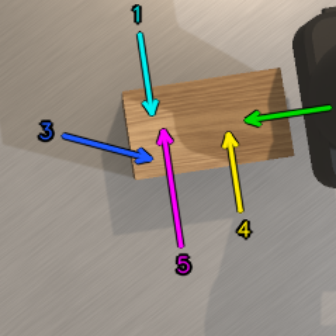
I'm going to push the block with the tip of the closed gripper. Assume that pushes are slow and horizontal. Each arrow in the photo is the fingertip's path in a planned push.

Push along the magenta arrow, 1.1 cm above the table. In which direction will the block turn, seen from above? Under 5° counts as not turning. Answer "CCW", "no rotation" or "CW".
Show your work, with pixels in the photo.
The push goes from [181, 246] to [163, 131].
In the photo, it goes mostly up.
The center of mass is at [202, 126].
The push's line passes left of the center of mass.
Pushing up, left of the center of mass, turns it clockwise.
Answer: CW
